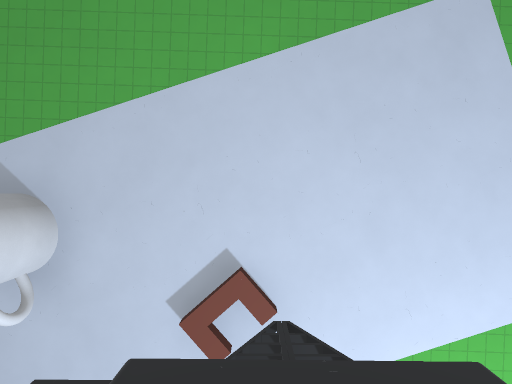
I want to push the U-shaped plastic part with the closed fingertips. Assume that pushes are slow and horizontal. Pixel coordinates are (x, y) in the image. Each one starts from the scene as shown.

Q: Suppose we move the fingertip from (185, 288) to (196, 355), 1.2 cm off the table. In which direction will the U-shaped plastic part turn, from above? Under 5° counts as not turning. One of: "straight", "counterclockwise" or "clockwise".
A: counterclockwise

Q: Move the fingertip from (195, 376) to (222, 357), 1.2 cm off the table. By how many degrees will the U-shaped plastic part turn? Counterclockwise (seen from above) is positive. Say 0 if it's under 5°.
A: 11

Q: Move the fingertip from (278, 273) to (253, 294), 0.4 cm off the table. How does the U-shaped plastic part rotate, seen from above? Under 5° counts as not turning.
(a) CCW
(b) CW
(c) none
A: c

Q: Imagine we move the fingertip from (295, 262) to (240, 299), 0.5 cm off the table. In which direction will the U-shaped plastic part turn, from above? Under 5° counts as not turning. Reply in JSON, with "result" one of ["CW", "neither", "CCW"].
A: {"result": "neither"}

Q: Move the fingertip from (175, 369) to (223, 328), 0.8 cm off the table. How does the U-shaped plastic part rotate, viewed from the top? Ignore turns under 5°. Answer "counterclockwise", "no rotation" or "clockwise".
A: counterclockwise

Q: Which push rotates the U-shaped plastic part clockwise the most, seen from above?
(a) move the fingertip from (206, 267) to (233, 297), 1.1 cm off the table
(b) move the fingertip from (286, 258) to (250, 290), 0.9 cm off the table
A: (a)

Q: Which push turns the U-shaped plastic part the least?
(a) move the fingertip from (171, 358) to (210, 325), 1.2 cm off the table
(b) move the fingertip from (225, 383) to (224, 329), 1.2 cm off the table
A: (a)

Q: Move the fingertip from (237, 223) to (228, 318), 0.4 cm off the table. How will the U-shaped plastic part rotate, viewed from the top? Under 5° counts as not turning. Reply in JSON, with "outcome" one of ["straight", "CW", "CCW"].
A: {"outcome": "CW"}

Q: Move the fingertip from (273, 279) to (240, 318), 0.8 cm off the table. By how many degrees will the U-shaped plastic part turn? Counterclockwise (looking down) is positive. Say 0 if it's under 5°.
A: -16

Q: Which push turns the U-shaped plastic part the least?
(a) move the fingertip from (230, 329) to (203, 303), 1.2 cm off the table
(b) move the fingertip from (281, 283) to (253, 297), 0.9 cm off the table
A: (b)
